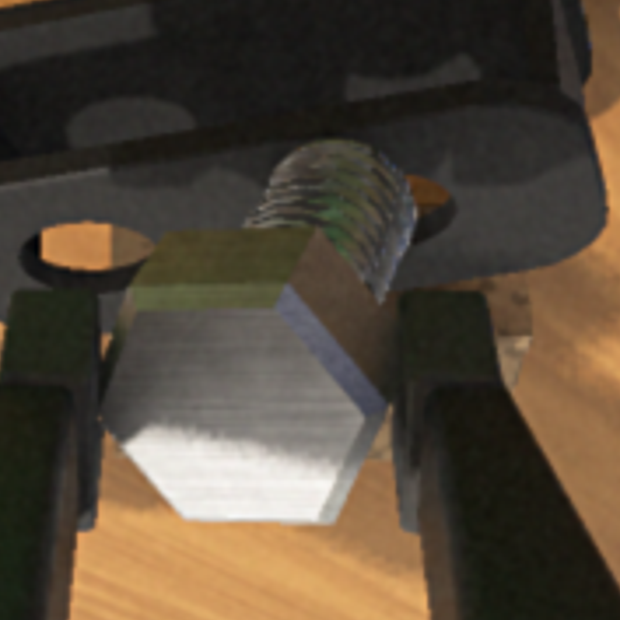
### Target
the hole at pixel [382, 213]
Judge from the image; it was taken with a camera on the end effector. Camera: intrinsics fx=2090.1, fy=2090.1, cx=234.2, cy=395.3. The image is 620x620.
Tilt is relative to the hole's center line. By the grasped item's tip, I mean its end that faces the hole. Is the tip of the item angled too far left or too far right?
Too far right
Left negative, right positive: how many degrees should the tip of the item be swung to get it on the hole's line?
-15.1°
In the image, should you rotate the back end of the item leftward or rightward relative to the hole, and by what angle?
Rightward, 15.1°
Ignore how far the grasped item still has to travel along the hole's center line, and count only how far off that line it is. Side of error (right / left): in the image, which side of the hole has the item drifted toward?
Left
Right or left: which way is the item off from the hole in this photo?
It's off to the left.
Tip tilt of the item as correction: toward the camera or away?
As correction, the tip should be tilted 32.0° toward the camera.
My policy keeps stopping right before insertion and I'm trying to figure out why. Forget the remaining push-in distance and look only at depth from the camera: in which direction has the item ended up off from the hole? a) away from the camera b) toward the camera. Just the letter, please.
b
